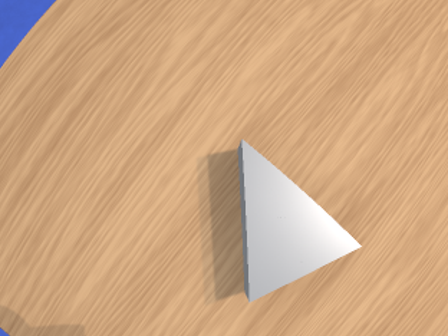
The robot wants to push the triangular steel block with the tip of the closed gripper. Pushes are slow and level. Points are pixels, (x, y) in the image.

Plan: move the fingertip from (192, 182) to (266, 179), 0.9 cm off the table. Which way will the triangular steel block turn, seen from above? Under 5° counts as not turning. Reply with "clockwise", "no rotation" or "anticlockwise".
clockwise
